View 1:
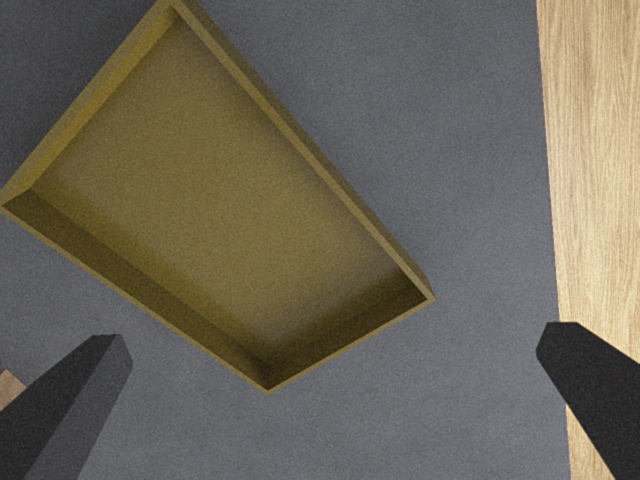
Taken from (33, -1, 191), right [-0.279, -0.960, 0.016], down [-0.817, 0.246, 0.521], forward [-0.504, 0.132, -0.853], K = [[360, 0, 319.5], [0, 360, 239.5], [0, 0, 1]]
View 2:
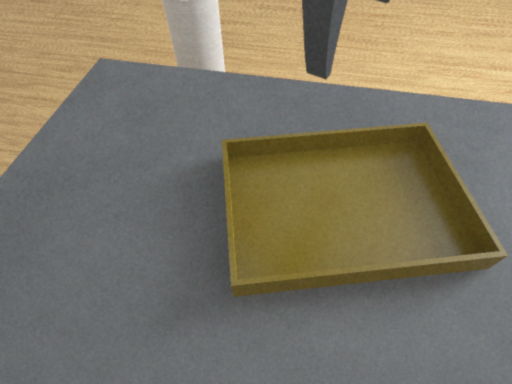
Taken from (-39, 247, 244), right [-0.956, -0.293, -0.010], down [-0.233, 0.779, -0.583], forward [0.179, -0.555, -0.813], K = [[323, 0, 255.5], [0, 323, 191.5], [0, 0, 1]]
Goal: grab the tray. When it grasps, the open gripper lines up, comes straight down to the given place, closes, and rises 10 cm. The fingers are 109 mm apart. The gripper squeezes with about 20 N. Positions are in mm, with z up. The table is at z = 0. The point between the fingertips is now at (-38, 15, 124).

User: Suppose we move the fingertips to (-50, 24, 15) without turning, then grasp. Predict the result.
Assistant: It's held firmly, and lifts cleanly.
